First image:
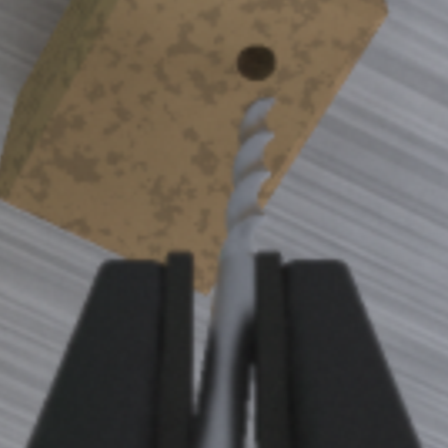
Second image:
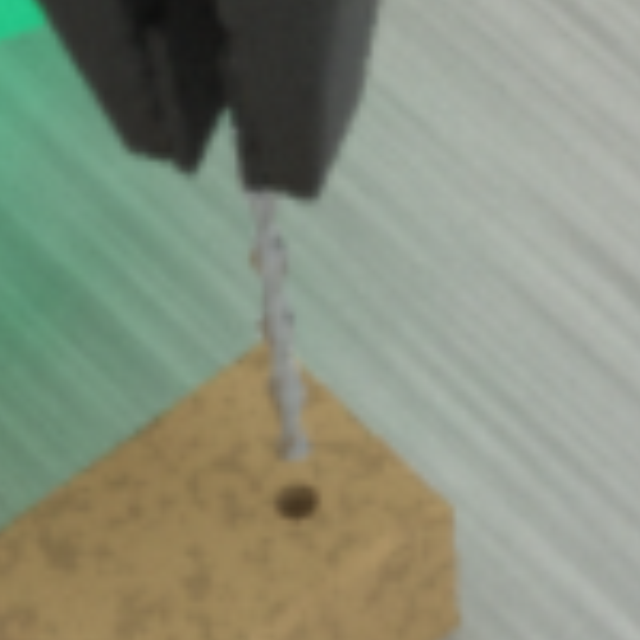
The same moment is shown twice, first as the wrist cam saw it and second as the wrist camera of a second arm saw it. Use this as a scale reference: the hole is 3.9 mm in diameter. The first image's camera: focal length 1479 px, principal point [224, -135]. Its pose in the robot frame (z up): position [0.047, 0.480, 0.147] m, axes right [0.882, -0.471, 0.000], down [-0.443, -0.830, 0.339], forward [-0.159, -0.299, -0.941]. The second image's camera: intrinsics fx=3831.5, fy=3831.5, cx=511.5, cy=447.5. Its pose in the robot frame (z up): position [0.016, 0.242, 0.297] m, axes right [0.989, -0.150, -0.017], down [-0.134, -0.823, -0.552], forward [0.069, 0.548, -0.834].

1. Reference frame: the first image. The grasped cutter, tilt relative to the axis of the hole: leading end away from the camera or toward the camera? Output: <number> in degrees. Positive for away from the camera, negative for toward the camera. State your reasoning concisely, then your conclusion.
If it were straight, the grasped cutter would be seen about 29° from end-on
It's seen about 22° from end-on
Its tail end leans 29 - 22 = 7° toward the camera, so its leading end points away from the camera
So: 7
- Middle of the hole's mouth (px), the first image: [256, 63]
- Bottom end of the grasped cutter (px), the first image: [259, 105]
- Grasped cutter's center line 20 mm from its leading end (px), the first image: [247, 203]
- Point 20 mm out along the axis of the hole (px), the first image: [261, 176]
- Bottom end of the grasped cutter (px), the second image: [292, 453]
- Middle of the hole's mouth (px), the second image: [297, 501]
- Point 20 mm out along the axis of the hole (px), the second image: [281, 368]
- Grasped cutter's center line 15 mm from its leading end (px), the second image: [276, 330]
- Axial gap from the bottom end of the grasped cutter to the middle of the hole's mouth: 7.8 mm
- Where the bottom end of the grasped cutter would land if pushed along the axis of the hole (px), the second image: [297, 504]
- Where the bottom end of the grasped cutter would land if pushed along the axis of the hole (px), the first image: [258, 65]
